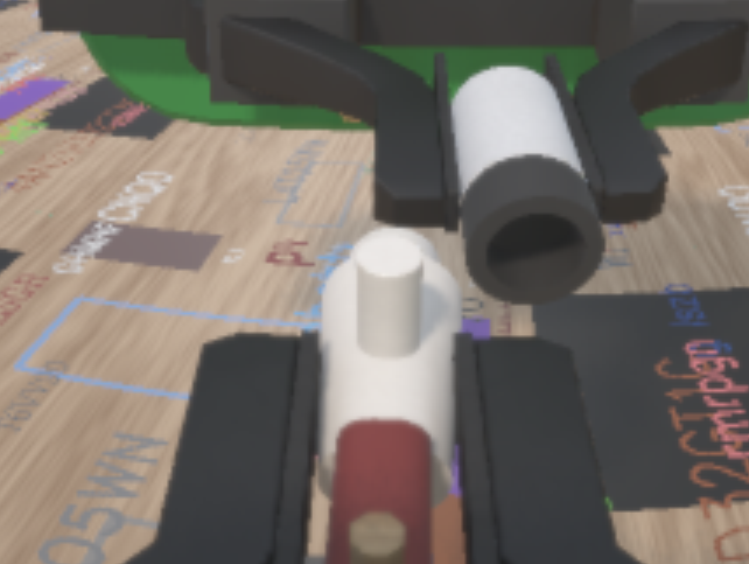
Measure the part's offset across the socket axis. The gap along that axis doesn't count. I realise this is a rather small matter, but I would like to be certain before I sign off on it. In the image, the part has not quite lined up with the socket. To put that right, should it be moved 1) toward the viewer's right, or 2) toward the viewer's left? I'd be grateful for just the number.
1
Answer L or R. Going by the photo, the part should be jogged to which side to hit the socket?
R
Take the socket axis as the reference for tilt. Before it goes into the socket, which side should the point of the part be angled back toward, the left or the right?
It should be angled back toward the left.
